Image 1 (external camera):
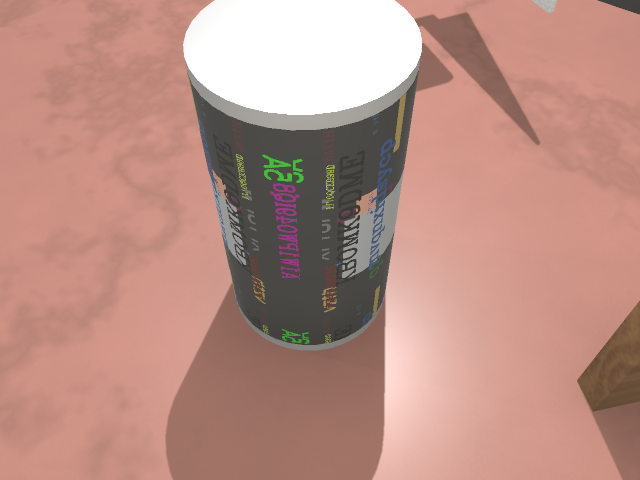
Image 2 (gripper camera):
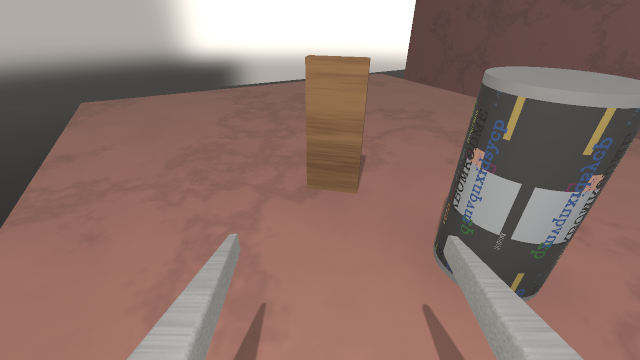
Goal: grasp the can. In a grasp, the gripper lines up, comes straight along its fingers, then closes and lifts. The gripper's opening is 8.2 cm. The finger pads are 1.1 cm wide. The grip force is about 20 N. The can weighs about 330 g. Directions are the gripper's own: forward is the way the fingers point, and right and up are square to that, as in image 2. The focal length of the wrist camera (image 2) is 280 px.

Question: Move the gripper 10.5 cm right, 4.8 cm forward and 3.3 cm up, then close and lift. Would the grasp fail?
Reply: No

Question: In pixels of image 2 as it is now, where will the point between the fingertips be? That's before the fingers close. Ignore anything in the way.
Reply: (555, 125)

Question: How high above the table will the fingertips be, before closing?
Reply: 10.1 cm

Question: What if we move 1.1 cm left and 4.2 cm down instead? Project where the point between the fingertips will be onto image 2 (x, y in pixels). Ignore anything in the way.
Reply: (315, 309)

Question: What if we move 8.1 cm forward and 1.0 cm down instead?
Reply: (333, 167)

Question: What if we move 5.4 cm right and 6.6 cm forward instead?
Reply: (425, 166)

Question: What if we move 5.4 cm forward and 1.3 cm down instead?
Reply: (335, 194)
